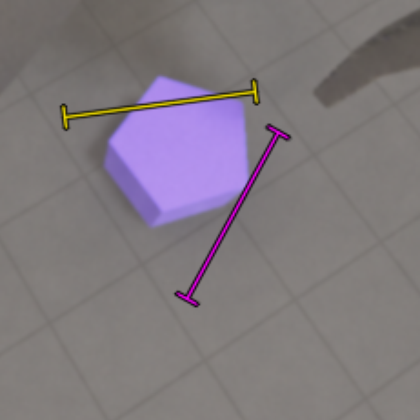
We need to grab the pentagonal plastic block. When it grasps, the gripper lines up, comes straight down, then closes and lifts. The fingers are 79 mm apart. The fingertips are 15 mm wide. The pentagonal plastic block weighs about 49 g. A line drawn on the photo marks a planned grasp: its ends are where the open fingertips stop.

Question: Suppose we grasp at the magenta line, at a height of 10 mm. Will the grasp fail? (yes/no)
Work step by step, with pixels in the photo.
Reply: Open fingertips: [187, 298] and [278, 132]
Way in: clear.
The fingers overlap it by 20 mm from their tips.
They only catch its edge, so the first finger pushes it aside.
Answer: yes
